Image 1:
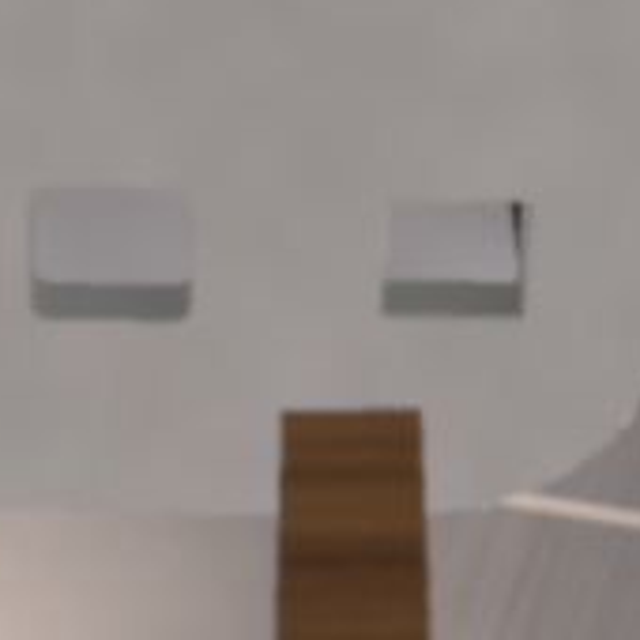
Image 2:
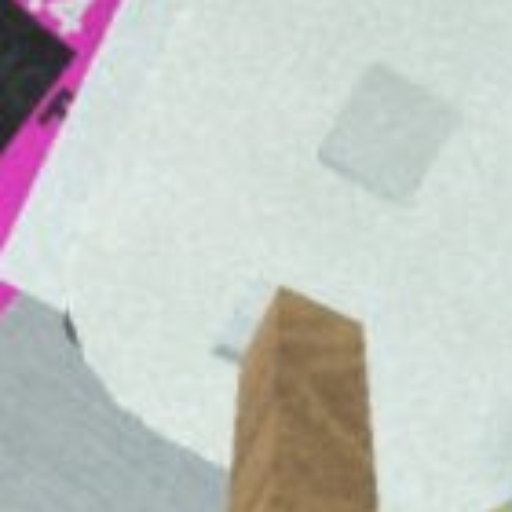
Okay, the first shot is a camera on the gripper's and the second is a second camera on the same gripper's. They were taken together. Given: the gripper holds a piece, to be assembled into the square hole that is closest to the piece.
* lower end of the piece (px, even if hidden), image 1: (352, 459)
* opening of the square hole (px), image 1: (455, 261)
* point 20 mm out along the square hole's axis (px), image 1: (475, 481)
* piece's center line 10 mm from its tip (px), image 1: (353, 587)
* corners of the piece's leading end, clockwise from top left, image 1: (288, 411), (414, 409), (414, 506), (291, 508)
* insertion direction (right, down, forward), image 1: [-0.03, -0.44, 0.90]
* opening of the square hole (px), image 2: (274, 336)
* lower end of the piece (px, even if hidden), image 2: (300, 342)
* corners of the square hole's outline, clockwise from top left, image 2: (256, 275), (338, 319), (292, 395), (212, 353)
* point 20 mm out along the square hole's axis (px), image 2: (268, 422)
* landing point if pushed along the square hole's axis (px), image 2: (303, 272)
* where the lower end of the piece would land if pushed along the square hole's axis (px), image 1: (346, 267)
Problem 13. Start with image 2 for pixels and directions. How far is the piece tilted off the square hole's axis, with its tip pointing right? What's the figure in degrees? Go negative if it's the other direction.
-1
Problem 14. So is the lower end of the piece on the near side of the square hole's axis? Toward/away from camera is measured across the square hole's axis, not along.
yes
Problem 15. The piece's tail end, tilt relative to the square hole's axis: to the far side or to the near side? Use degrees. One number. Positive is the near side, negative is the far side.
1
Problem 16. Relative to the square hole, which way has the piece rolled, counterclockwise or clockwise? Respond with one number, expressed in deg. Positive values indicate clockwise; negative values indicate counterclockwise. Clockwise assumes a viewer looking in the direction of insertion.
-3
